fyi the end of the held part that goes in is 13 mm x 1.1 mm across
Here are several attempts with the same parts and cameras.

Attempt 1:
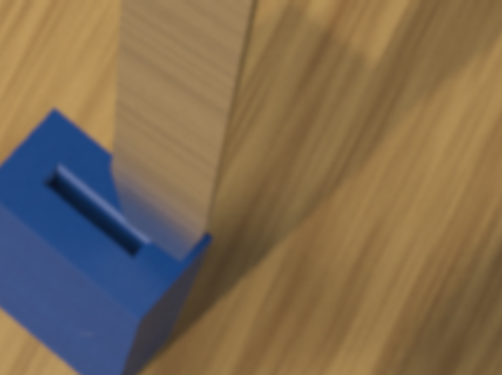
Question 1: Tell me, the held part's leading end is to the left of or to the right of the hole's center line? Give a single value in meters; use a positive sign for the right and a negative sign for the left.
+0.0076
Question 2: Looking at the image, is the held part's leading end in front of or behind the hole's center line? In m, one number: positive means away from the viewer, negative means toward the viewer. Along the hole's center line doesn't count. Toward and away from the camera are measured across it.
-0.0037

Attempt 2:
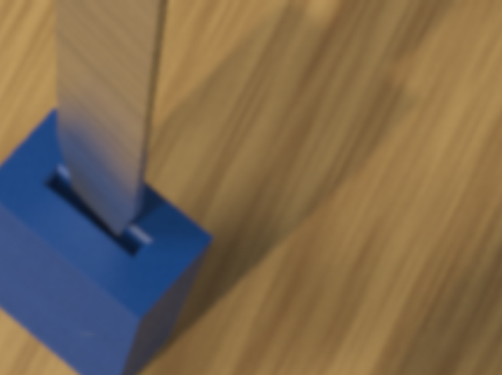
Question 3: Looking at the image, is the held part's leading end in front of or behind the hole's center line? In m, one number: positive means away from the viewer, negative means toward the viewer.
-0.0002

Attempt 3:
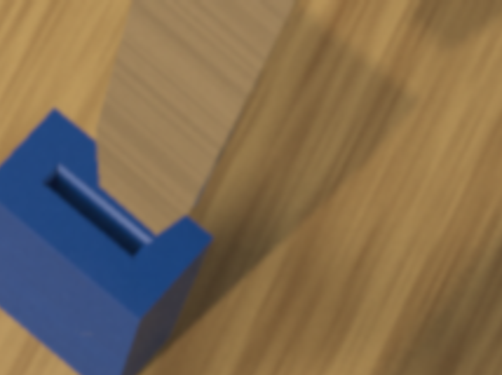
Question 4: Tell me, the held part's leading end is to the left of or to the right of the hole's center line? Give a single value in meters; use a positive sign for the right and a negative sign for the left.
+0.0037
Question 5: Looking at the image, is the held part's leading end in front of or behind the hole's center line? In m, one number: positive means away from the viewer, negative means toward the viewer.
-0.0046

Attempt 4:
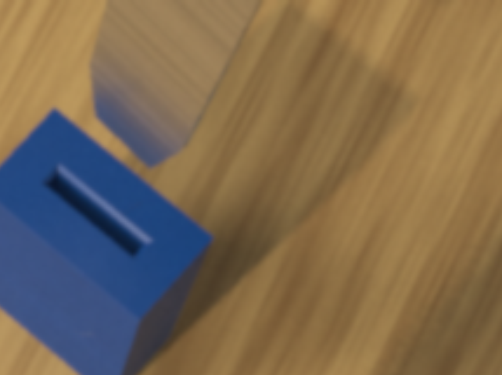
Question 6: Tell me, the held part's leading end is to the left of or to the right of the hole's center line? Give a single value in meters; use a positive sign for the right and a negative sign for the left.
+0.0016
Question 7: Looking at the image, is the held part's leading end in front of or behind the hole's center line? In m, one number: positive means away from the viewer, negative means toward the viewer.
+0.0028

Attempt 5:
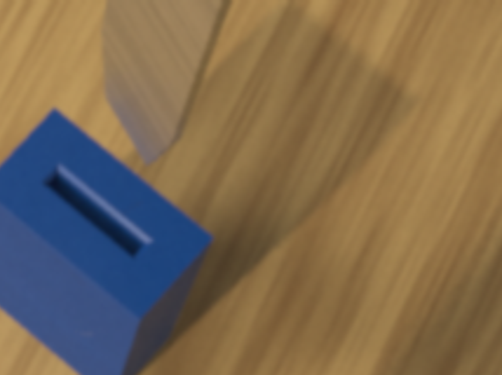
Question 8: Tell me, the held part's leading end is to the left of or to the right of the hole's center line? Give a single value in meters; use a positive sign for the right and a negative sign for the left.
+0.0018
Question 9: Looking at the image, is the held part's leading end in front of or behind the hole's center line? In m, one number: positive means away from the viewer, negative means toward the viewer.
-0.0012

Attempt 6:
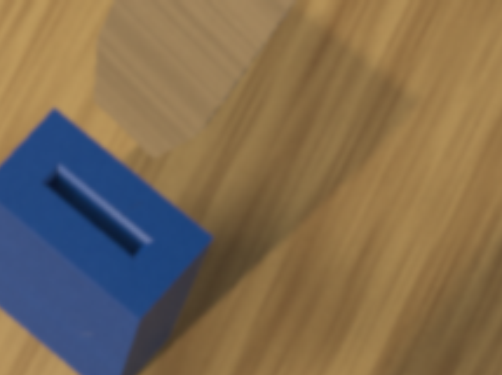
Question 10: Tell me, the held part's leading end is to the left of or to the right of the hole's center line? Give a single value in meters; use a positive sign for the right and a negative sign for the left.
+0.0014
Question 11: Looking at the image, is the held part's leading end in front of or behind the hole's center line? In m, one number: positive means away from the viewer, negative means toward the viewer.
-0.0010

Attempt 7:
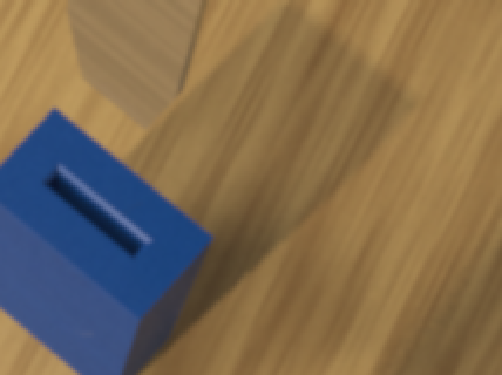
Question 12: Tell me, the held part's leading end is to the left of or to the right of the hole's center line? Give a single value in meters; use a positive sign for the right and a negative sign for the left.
0.0000
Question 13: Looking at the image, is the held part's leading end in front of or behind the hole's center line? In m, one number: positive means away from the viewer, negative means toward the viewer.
0.0000

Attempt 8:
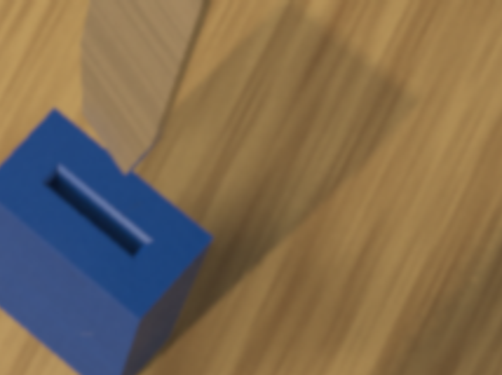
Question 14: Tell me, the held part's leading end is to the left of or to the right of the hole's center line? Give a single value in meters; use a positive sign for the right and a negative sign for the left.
-0.0003
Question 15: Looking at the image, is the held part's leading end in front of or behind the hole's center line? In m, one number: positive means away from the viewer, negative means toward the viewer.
-0.0004
